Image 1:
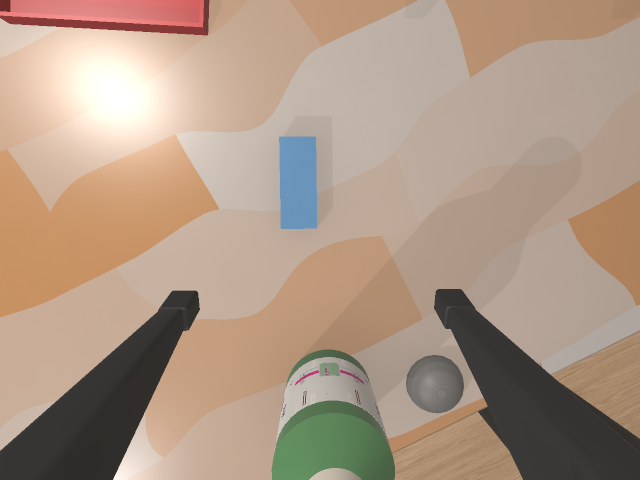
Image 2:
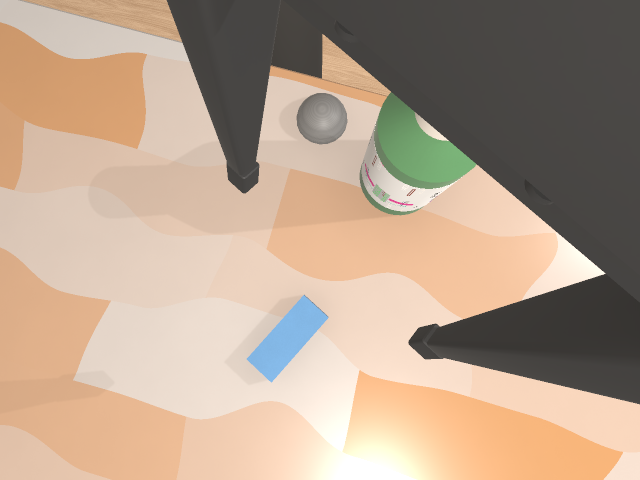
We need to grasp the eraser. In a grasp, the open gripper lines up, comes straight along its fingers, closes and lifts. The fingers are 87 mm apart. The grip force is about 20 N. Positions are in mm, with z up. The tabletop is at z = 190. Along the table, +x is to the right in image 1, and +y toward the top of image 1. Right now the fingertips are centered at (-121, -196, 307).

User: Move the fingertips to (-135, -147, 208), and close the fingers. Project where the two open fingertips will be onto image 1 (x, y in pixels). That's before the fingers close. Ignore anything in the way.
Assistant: (220, 184) and (367, 184)

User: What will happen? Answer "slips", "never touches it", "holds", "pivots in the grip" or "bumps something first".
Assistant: never touches it

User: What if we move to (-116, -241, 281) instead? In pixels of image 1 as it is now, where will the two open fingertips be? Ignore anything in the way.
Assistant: (231, 390) and (429, 388)

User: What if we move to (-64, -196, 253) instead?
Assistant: (344, 277) and (519, 277)

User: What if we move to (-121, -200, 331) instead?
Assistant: (178, 331) and (454, 329)

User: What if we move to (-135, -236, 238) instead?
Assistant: (210, 347) and (372, 346)

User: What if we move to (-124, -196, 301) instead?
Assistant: (197, 297) and (424, 296)

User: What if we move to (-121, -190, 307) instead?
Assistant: (199, 285) and (434, 284)

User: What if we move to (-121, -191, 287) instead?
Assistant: (212, 278) and (421, 277)

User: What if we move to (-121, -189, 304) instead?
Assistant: (201, 280) and (432, 279)
